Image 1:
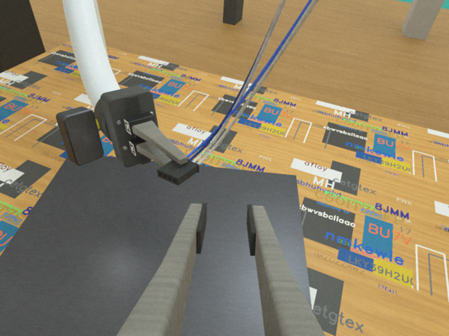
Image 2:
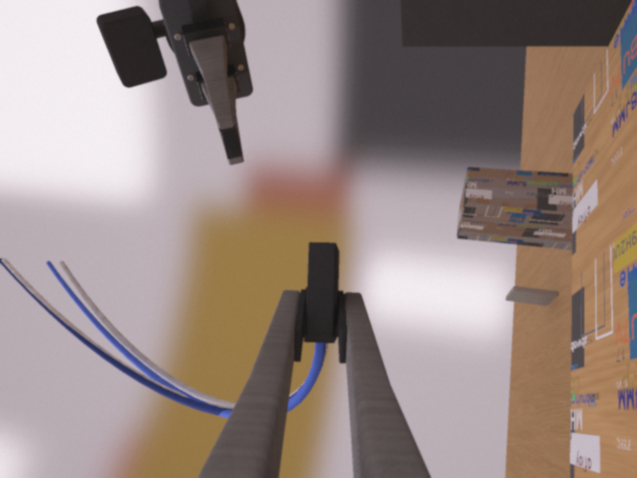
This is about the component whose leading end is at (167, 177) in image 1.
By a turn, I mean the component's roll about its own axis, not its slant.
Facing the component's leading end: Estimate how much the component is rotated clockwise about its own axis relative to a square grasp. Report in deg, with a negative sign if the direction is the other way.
4
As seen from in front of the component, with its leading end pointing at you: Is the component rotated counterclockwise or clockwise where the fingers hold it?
clockwise
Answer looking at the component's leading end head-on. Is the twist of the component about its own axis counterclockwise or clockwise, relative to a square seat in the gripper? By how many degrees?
clockwise, 4 deg
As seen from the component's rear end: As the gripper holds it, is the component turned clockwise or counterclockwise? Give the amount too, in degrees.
counterclockwise, 4 deg
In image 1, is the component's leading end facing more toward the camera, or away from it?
toward
